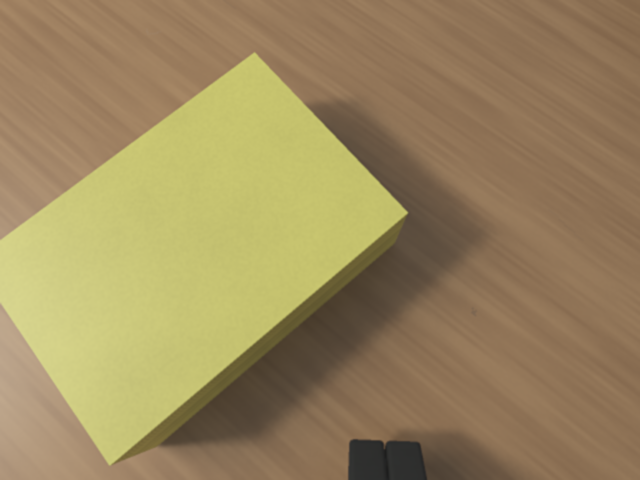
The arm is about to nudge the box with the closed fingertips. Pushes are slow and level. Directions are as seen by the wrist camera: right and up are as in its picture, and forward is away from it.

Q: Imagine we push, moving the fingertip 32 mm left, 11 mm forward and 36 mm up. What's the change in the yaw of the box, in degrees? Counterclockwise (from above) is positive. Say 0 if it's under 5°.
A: 0

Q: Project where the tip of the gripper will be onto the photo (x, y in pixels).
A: (235, 290)

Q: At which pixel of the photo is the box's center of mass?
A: (205, 251)
